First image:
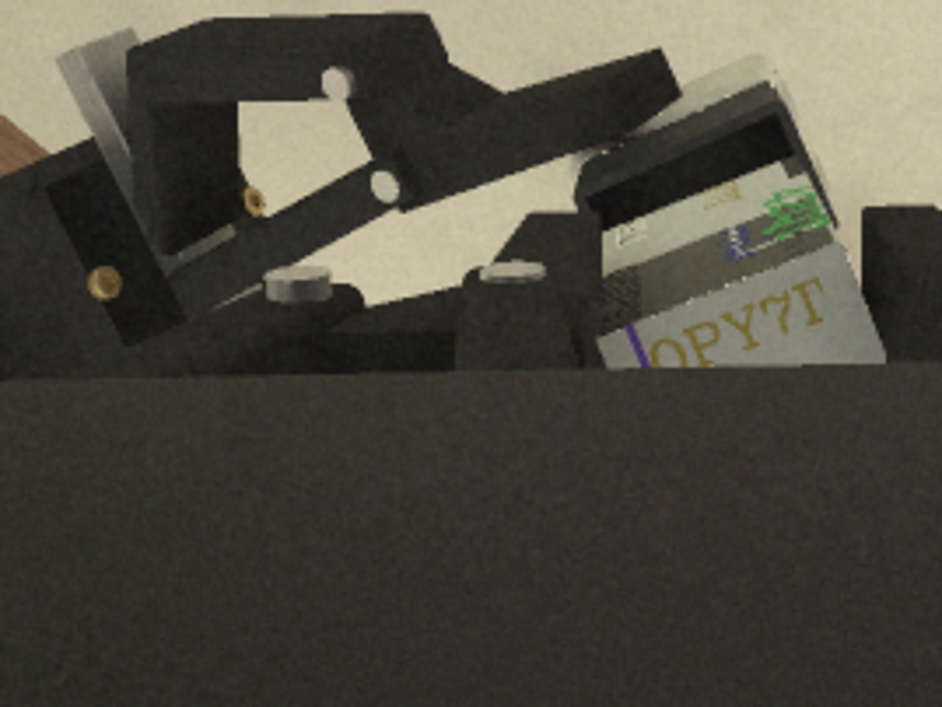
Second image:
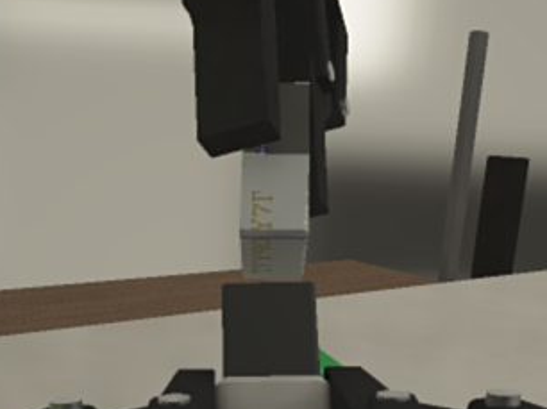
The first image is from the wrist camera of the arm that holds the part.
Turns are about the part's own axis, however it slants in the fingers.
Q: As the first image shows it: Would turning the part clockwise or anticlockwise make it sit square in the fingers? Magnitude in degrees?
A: Clockwise, 21°
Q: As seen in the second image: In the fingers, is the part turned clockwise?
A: Yes
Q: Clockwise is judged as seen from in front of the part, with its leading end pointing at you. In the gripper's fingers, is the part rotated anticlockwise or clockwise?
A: Clockwise
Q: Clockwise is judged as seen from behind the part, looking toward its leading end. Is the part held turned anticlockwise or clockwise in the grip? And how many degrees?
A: Anticlockwise, 21°
